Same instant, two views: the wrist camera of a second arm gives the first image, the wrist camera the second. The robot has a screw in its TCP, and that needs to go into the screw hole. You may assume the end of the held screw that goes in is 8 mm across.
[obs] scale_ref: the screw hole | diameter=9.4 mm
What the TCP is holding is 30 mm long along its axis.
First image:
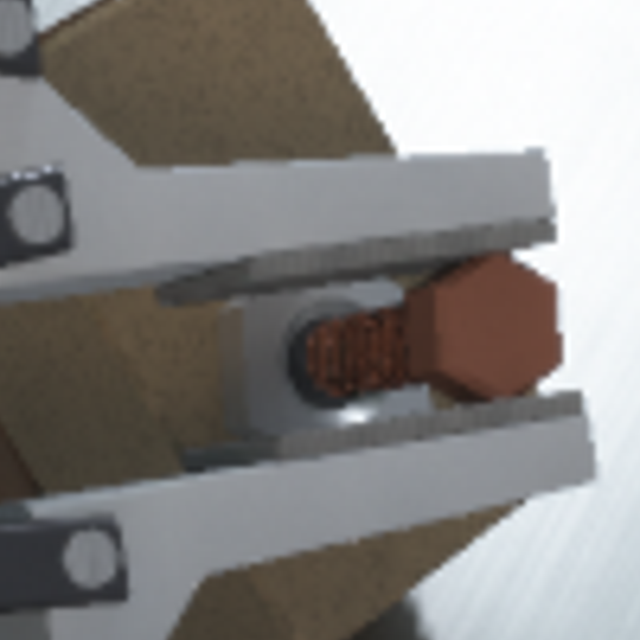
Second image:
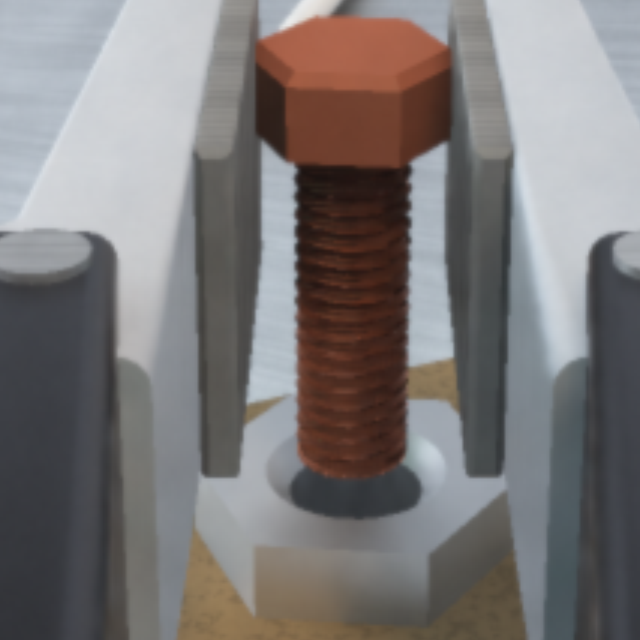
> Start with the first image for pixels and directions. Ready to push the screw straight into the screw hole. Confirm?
Yes. It's lined up and straight, so slide it straight in.
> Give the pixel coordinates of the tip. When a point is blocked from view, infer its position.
(340, 358)
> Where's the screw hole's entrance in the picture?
(337, 362)
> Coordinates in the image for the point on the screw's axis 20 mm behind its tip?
(444, 337)
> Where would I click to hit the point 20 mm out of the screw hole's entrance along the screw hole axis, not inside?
(440, 341)
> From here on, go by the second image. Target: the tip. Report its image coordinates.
(351, 451)
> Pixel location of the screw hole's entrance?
(355, 468)
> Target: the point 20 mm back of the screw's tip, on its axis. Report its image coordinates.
(352, 188)
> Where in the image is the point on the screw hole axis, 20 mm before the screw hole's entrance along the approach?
(356, 208)
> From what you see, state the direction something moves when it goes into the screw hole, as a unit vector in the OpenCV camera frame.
[-0.01, 0.95, 0.32]
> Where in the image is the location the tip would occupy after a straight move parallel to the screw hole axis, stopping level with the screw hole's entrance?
(351, 471)
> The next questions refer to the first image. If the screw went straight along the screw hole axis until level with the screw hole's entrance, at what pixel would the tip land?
(333, 359)
